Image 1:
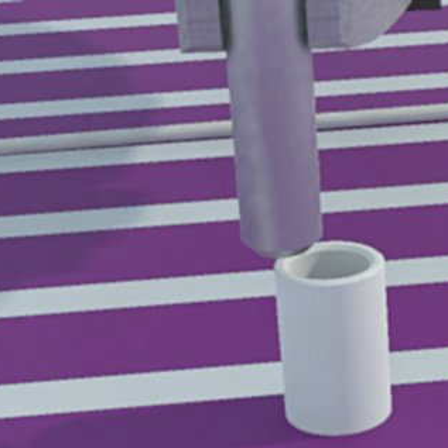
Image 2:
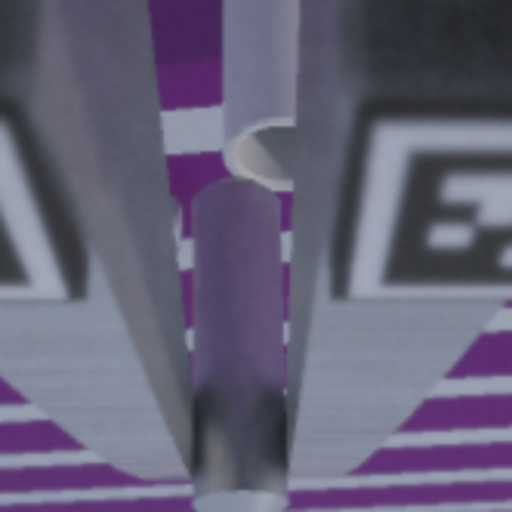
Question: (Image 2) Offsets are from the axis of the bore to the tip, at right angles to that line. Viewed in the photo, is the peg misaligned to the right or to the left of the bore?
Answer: Left
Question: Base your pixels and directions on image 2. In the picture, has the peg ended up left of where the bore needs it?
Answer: Yes
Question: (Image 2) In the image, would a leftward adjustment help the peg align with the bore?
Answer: No
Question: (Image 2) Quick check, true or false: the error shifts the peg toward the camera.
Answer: False
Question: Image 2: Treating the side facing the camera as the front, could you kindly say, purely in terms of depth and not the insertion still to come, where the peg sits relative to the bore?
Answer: Behind it
